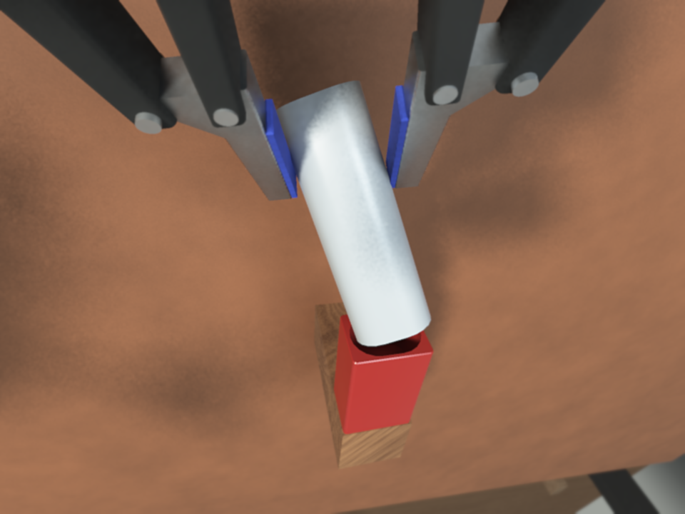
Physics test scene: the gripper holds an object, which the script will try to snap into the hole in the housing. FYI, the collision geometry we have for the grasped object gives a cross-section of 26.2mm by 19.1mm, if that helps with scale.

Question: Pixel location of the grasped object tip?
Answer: [392, 326]
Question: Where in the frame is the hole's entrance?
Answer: [385, 332]
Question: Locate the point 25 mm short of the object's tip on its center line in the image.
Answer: [370, 259]
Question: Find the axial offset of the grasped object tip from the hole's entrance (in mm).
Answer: 10.1 mm
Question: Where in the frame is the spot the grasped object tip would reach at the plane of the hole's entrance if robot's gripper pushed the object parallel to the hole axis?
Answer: [388, 345]
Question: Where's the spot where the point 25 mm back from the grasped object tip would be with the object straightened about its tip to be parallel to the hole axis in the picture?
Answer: [405, 270]
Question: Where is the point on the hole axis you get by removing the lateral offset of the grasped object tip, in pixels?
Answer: [389, 313]
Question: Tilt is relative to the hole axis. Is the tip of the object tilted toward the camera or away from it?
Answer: toward
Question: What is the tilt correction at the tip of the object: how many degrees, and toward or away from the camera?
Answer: 15.6° away from the camera
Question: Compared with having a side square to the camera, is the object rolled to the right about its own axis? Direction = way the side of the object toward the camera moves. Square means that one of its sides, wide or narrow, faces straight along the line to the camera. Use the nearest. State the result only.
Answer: no
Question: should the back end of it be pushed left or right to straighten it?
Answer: right
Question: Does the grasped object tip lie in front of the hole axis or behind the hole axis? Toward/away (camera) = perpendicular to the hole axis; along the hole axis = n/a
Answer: in front
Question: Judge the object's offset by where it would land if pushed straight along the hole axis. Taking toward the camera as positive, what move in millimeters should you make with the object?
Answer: -5.5 mm
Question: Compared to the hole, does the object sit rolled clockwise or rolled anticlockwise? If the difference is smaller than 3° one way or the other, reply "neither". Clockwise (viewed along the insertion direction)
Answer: clockwise
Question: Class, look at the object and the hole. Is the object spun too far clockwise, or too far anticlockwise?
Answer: clockwise
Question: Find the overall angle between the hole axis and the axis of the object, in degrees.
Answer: 31.0°
